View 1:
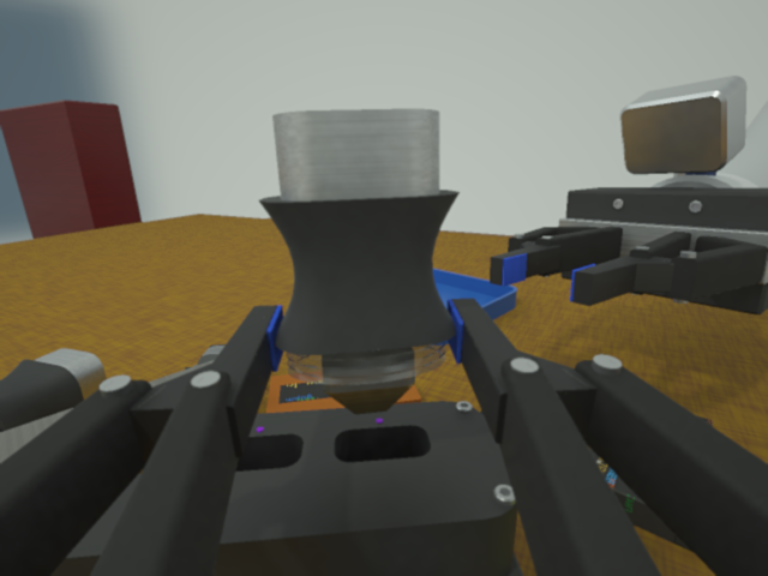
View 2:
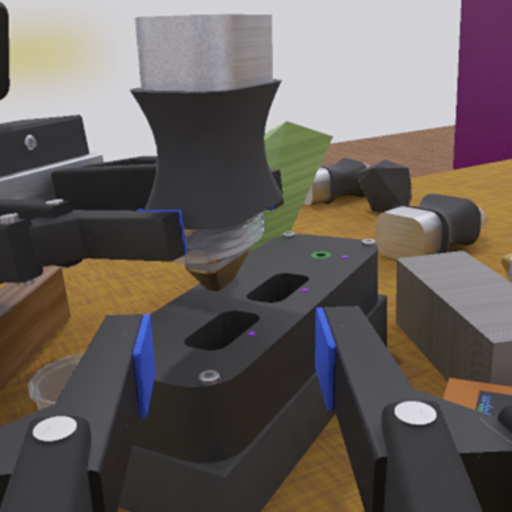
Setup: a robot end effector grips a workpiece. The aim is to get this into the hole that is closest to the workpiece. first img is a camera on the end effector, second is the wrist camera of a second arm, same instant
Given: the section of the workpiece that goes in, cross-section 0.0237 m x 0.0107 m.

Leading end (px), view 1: (370,408)
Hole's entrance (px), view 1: (382,442)
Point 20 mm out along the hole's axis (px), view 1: (380,380)
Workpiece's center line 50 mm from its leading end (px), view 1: (361,222)
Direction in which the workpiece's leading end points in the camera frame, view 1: [0.04, 0.96, 0.28]
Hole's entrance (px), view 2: (223,329)
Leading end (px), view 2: (219,284)
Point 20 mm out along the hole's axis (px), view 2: (217,265)
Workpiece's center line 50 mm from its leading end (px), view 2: (210,109)
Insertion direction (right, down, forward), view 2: [0.06, 0.93, 0.37]
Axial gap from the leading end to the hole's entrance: 13 mm
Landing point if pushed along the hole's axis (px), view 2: (223,324)
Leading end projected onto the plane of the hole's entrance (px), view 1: (371,447)
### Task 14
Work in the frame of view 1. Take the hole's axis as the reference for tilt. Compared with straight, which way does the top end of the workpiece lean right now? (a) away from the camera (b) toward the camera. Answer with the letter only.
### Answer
a
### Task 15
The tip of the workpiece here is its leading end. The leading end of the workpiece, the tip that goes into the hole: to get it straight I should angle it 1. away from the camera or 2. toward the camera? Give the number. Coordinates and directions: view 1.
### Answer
1
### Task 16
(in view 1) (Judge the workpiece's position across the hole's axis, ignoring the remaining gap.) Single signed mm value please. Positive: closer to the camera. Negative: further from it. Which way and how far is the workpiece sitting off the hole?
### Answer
2
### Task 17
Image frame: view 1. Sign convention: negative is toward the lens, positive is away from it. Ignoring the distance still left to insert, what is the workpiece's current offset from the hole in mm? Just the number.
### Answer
-2
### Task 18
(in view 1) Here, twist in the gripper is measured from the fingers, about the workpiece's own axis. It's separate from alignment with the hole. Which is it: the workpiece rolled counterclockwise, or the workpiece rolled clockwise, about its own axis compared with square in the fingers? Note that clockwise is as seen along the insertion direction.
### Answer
Counterclockwise
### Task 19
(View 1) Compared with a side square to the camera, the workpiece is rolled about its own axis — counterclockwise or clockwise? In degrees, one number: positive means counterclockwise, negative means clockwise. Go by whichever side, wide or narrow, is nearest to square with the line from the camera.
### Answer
4
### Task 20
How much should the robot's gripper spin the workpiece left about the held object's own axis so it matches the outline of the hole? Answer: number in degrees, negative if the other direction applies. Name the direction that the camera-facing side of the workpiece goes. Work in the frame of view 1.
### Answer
2
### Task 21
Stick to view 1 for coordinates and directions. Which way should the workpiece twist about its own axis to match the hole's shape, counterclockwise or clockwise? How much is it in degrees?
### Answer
Clockwise, 2 deg
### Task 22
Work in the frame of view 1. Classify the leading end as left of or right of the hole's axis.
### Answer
Left
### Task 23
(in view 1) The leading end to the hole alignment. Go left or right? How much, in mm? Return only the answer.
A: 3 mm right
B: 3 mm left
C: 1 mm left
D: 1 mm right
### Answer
A
